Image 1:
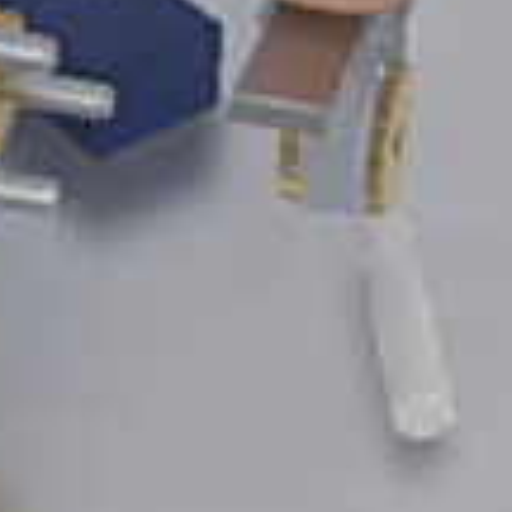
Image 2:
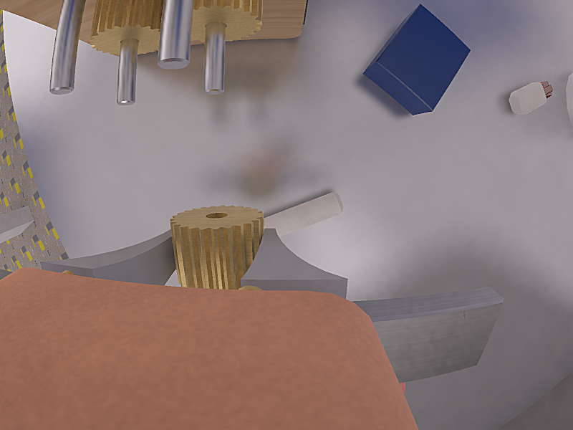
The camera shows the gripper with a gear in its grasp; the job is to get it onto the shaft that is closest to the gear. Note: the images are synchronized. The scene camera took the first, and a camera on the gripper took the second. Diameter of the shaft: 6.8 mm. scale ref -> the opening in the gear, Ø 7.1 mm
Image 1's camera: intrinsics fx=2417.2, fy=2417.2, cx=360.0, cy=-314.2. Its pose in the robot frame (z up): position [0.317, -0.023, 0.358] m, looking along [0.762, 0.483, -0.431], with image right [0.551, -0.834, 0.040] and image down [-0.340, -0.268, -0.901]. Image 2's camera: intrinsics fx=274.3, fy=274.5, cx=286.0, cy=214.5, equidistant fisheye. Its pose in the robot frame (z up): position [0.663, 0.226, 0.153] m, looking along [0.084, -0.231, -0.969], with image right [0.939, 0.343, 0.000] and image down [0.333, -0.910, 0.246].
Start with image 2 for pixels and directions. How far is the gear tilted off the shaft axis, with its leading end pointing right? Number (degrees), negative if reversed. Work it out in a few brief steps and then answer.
Leading end at (216, 215)
20 mm back along its center line: (221, 272)
If it were straight, that would be at (221, 272)
The difference has a component of 0.0 px right
At about 2.91 px/mm, that's 0.0 / 2.91 = 0.0 mm
Its rear end leans asin(0.0 / 20) = 0° that way
Final answer: 0

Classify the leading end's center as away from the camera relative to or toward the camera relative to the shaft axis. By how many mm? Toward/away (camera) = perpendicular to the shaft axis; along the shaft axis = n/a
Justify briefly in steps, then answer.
Image 2: leading end at (216, 215), shaft at (213, 92)
Image 1: leading end at (296, 122), shaft at (109, 103)
Let g be the gap along the axis, d the offset away from image 2's camera, and s the offset to the right in image 2
s ≈ 0.0 mm
In image 2 it looks 37.6 mm out along the axis: 0.98 g + 0.2 d = 37.6
In image 1 it looks -2.7 mm across the axis (down is positive): 0.93 d - 0.37 s = -2.7
Solving: g = 39.0 mm, d = -2.9 mm
Final answer: Toward, 2.9 mm

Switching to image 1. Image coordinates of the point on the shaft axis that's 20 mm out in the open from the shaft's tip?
(203, 120)

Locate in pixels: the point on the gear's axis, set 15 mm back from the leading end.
(369, 135)

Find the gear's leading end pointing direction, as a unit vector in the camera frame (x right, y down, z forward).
[-0.97, -0.14, 0.19]

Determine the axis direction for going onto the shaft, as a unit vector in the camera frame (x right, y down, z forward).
[-0.97, -0.14, 0.19]

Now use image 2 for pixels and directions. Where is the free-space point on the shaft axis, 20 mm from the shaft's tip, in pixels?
(213, 155)

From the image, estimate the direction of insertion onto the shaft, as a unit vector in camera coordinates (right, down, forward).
[0.00, -0.97, -0.25]

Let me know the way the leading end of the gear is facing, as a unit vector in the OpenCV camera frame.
[0.00, -0.97, -0.25]

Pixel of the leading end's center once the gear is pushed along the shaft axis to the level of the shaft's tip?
(213, 91)

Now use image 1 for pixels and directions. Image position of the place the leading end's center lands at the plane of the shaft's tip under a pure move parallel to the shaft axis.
(110, 90)
